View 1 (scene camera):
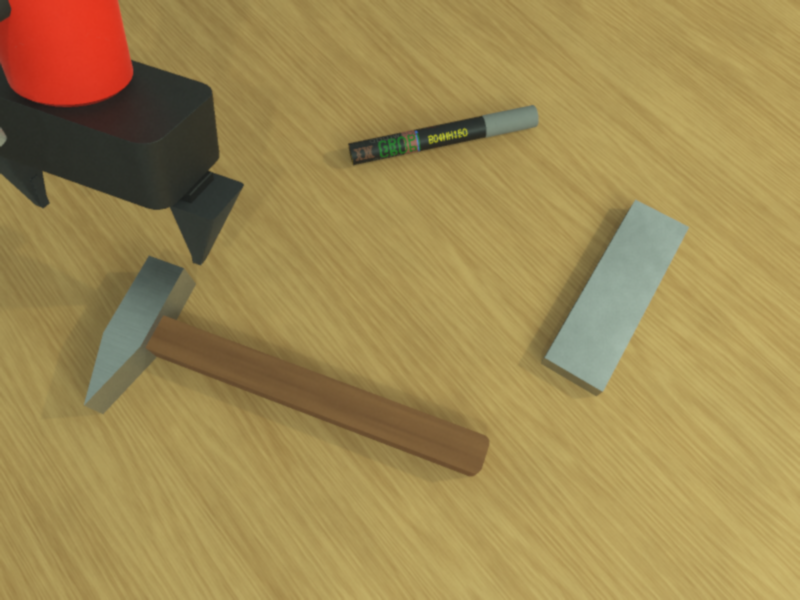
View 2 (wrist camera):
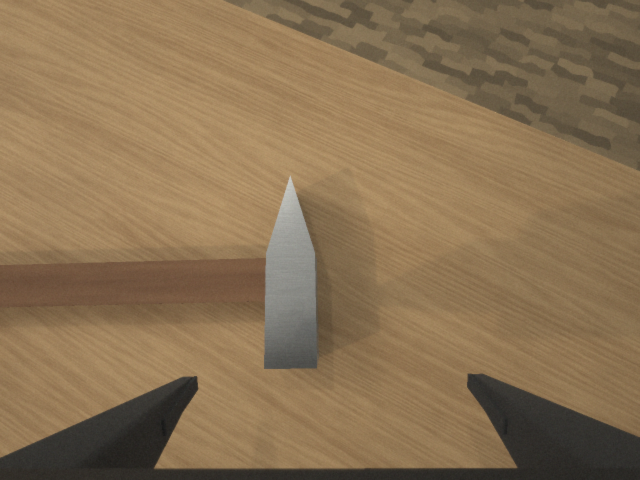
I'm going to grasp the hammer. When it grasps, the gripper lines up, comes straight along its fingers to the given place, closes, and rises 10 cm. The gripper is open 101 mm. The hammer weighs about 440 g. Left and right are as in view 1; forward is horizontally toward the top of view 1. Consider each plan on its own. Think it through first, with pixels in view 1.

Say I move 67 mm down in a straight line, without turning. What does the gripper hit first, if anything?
Path of the gripper's tip: [119, 232] to [160, 278]
Height above the table: 54 mm to -12 mm
After 53 mm, a finger hits the table at [89, 243].
Answer: The table

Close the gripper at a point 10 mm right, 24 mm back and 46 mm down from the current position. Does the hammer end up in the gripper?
Open fingertips: [91, 274] and [228, 325]
Their height above the table: 8 mm
Way in: clear.
The fingers overlap it by 19 mm from their tips.
Width at the pads: 25 mm
Once gripped, the pads press on it head-on.
Weight: about 440 g
Center of mass: [164, 332]
The pads can hold that.
Answer: Yes.

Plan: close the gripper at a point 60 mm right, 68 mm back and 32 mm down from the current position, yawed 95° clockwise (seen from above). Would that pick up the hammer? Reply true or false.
Open fingertips: [175, 433] and [266, 288]
Their height above the table: 22 mm
Way in: clear.
Between the pads: nothing. They close 2 mm short of it.
Answer: false

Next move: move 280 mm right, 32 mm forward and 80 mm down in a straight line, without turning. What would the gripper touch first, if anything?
Path of the gripper's tip: [119, 232] to [551, 246]
Height above the table: 54 mm to -26 mm
After 196 mm, a finger hits the table at [360, 217].
Answer: The table

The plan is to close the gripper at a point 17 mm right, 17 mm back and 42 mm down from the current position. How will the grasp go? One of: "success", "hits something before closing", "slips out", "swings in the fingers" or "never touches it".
Open fingertips: [100, 260] and [238, 312]
Their height above the table: 13 mm
Way in: clear.
The fingers overlap it by 15 mm from their tips.
Width at the pads: 25 mm
Once gripped, the pads press on it head-on.
Weight: about 440 g
Center of mass: [164, 332]
The pads can hold that.
Answer: success
